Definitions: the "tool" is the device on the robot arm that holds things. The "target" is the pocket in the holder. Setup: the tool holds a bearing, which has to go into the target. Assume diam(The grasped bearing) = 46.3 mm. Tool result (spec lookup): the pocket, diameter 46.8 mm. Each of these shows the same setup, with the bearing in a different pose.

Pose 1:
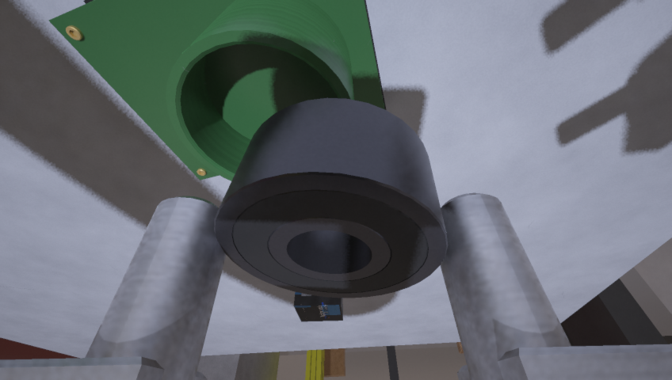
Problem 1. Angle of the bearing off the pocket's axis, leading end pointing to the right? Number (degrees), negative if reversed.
4
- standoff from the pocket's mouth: 17.7 mm

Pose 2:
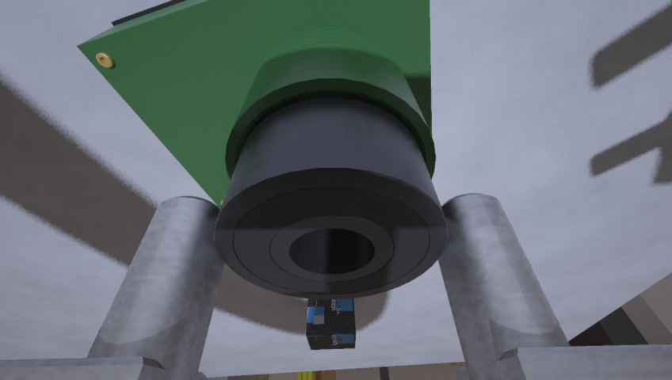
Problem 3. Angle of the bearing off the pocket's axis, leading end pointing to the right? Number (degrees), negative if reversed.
0
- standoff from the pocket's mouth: 0.9 mm

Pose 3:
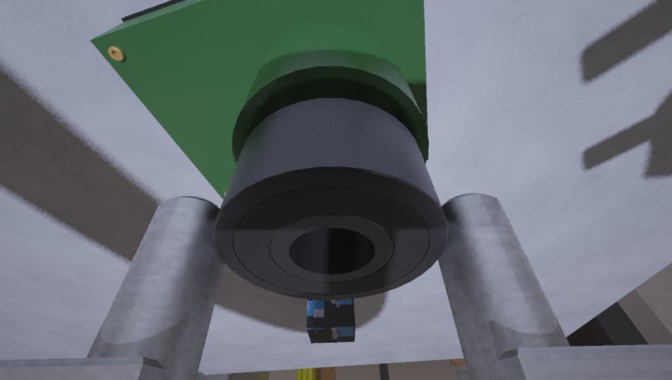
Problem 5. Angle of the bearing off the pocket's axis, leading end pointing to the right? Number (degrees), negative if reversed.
0
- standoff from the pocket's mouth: 7.3 mm

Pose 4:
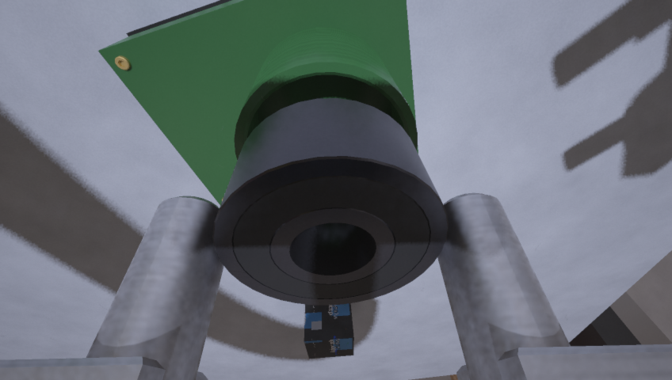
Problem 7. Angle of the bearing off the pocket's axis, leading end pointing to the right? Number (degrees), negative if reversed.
0
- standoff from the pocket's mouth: 12.7 mm

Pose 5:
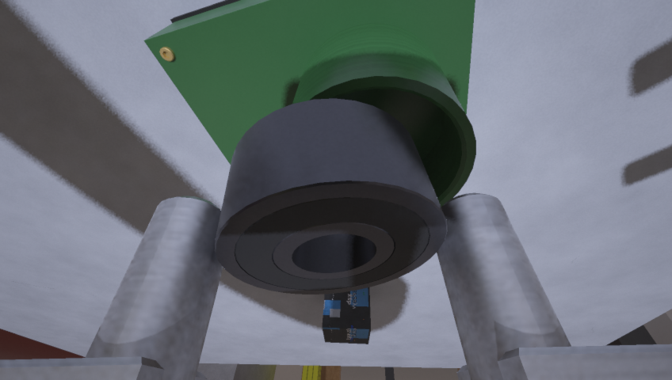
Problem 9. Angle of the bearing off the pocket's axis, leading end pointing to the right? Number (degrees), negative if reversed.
-8
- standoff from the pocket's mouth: 6.6 mm

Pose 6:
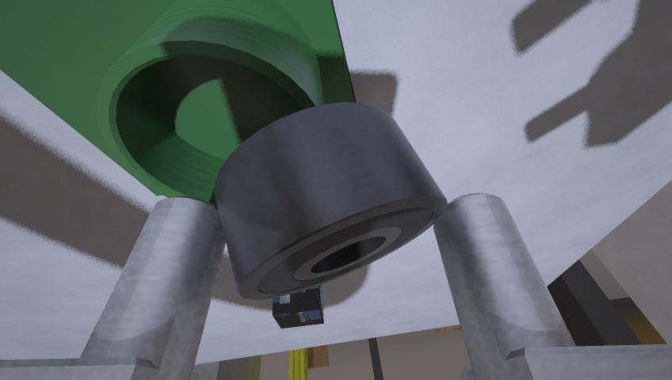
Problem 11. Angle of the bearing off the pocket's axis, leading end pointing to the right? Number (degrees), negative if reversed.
-19
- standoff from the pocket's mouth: 8.5 mm

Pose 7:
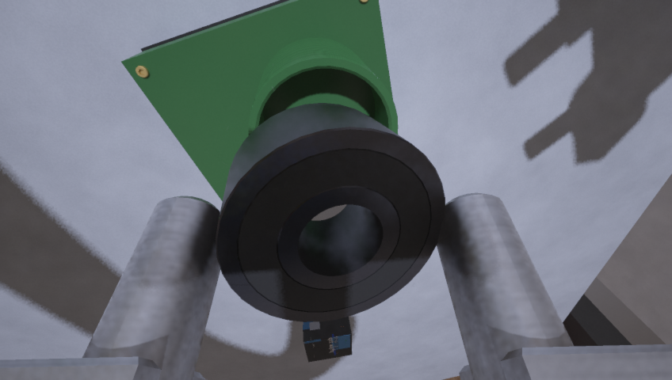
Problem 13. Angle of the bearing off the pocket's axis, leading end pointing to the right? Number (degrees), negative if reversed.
-8
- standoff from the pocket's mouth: 31.5 mm

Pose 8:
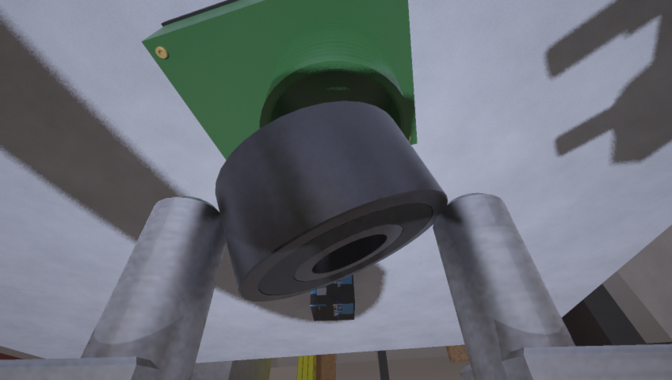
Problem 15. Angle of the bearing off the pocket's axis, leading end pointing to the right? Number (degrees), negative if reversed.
-22
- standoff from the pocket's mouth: 31.5 mm
